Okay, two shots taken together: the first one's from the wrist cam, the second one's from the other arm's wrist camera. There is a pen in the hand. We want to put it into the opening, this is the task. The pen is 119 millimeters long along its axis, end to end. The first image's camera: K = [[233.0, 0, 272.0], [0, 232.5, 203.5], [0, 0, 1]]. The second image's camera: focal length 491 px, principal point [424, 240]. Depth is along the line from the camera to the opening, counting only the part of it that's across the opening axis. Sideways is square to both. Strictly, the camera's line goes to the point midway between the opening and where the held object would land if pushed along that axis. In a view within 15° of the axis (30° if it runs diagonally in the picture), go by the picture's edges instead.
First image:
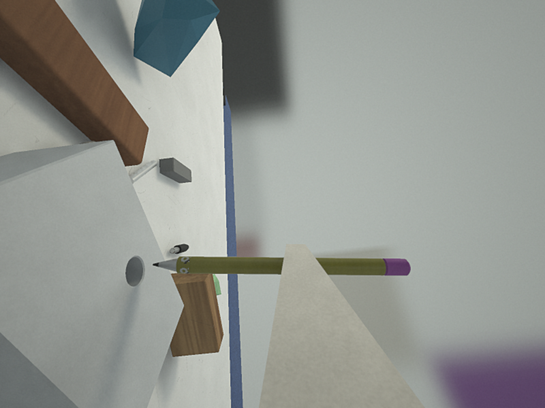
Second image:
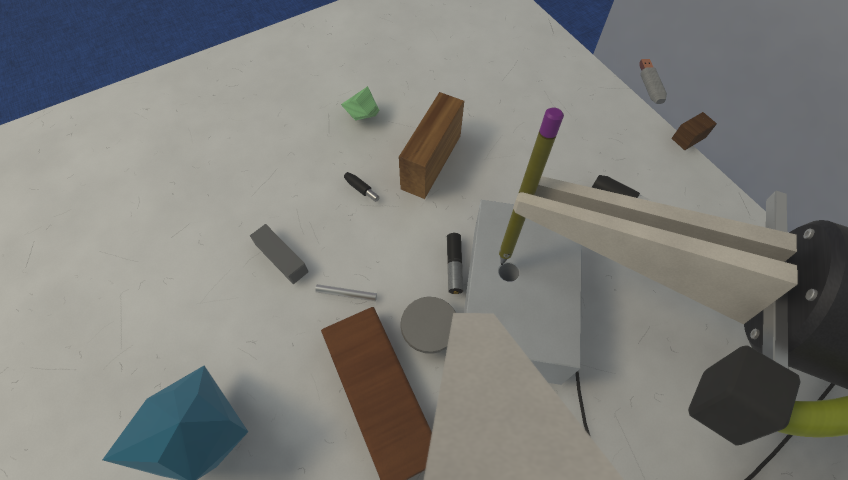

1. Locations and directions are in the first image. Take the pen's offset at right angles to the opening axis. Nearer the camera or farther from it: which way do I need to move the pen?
Nearer the camera.
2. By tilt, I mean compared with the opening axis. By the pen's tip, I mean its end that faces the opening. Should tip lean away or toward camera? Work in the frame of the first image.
away
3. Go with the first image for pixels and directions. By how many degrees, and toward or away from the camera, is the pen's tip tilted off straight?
3 degrees, toward the camera.
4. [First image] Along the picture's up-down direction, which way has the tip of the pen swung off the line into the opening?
Upward
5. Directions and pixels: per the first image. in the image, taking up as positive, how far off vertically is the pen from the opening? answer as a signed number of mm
+2.2 mm
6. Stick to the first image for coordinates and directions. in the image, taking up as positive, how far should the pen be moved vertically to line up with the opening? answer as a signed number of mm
-2.2 mm
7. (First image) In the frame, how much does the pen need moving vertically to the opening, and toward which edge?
2.2 mm, toward the bottom edge
